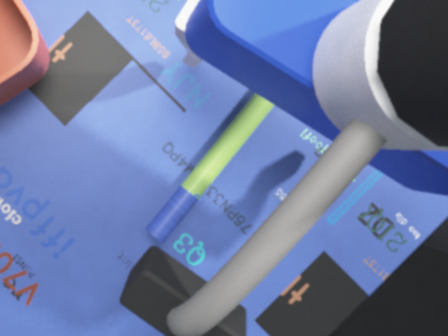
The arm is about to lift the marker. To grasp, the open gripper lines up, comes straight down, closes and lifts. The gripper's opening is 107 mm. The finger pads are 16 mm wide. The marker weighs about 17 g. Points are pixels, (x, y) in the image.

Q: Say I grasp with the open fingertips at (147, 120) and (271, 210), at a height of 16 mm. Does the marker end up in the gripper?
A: No.
